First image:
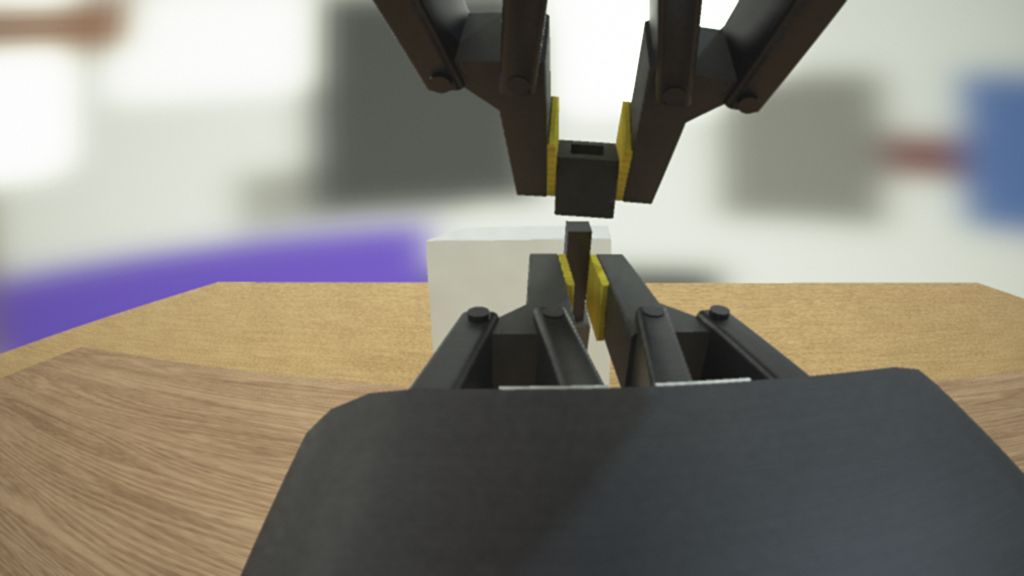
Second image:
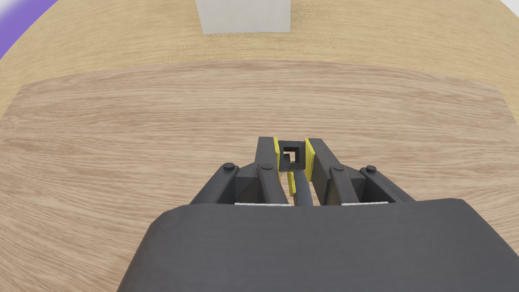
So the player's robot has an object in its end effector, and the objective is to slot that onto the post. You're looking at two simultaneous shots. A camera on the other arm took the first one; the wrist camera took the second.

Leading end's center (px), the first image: (583, 205)
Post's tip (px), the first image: (578, 226)
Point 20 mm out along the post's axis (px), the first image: (583, 157)
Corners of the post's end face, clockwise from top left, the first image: (565, 220), (588, 220), (592, 231), (568, 231)
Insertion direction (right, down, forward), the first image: [0.00, 0.84, 0.54]
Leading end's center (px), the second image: (287, 158)
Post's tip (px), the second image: (284, 159)
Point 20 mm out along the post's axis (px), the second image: (289, 153)
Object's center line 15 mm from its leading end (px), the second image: (291, 155)
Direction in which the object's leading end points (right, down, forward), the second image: [-0.01, 0.20, 0.98]
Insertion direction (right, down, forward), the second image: [-0.01, 0.20, 0.98]
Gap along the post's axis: 6.6 mm
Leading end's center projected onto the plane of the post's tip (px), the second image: (286, 160)
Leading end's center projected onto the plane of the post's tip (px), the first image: (582, 227)

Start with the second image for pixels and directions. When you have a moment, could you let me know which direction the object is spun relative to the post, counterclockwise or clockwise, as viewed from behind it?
Clockwise

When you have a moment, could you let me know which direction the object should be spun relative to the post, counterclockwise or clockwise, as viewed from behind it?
Counterclockwise

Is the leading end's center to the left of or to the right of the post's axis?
Right

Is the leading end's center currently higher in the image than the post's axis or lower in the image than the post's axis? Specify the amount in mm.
Lower, 0.9 mm

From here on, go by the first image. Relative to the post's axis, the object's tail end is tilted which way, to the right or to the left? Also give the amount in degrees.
0°
